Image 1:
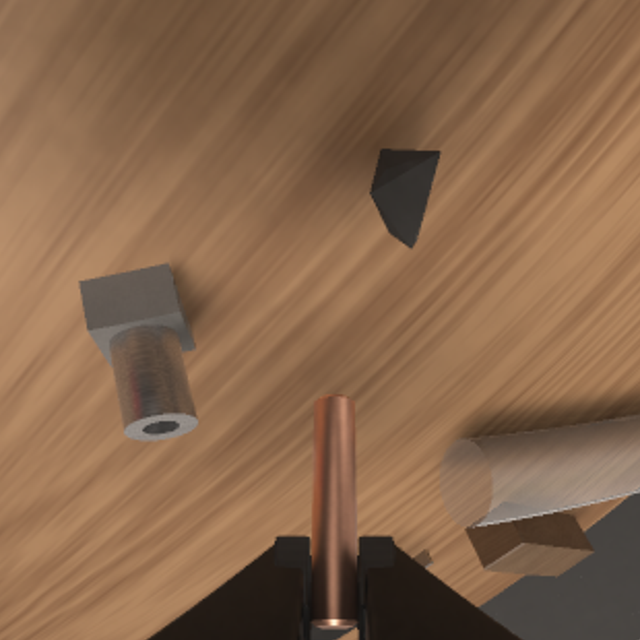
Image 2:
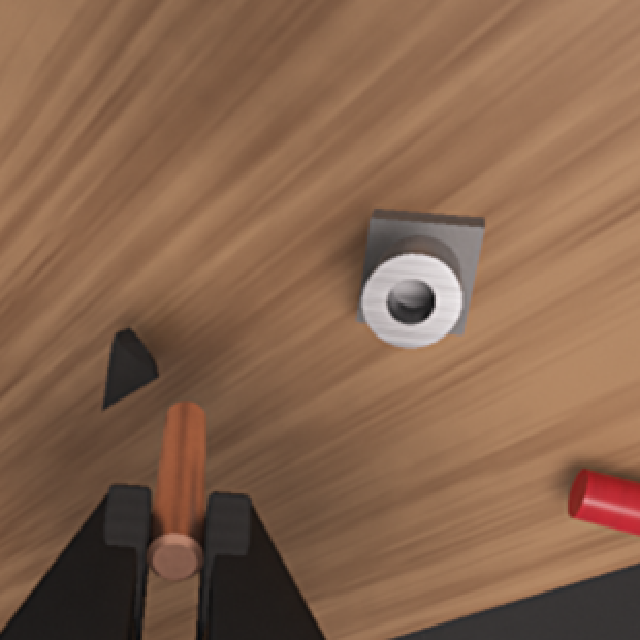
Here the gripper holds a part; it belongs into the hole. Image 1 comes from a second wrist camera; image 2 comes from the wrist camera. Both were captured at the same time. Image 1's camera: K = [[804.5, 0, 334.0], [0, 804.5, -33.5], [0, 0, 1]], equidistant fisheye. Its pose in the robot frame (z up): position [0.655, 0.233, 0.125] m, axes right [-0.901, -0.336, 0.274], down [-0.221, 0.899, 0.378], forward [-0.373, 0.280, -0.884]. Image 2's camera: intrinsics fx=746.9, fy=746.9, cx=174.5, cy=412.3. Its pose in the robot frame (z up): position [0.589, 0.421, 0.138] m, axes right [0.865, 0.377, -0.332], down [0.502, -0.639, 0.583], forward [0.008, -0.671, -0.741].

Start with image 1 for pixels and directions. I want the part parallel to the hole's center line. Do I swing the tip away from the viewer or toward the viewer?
toward
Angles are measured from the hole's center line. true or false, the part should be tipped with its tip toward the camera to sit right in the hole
true
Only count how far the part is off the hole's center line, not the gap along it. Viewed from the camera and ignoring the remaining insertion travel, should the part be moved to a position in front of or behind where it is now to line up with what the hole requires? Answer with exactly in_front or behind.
behind
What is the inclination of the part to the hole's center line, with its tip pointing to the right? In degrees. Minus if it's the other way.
17
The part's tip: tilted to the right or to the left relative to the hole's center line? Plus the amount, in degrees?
right, 17°
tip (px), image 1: (334, 399)
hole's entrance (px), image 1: (161, 427)
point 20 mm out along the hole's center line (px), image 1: (182, 519)
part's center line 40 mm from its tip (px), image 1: (334, 623)
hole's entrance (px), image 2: (411, 302)
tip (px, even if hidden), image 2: (186, 418)
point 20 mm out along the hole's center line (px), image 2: (402, 334)
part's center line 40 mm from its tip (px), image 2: (175, 558)
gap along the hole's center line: 10.7 mm
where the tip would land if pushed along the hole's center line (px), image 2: (204, 397)
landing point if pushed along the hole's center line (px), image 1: (317, 347)
